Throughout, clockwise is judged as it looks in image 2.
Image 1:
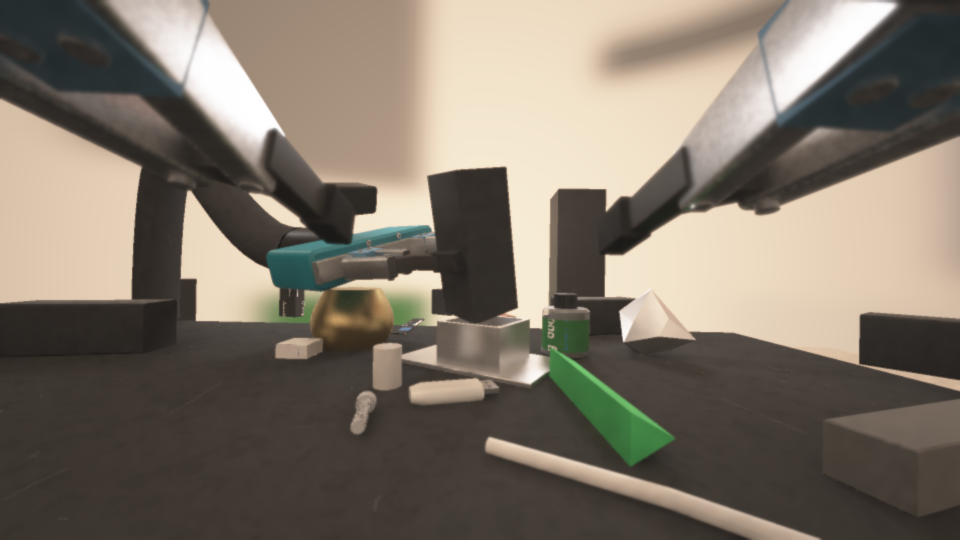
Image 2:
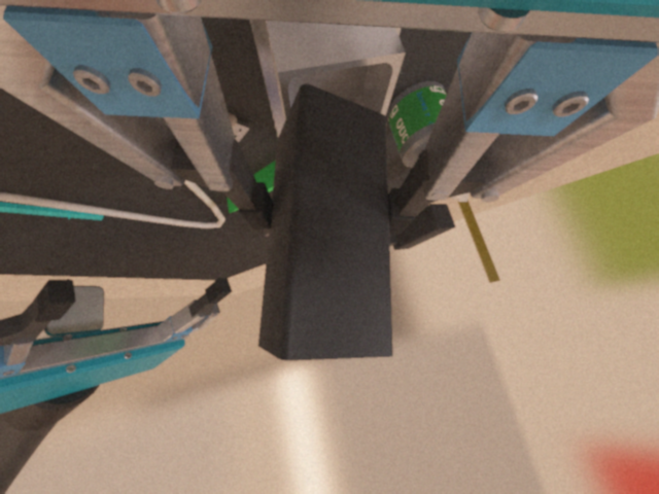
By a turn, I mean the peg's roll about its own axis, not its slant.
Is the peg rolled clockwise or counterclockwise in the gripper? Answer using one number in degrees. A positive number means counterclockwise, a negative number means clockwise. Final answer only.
-23
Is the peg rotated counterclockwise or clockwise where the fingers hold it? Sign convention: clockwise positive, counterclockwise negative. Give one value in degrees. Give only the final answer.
23
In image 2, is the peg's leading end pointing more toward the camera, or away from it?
Away
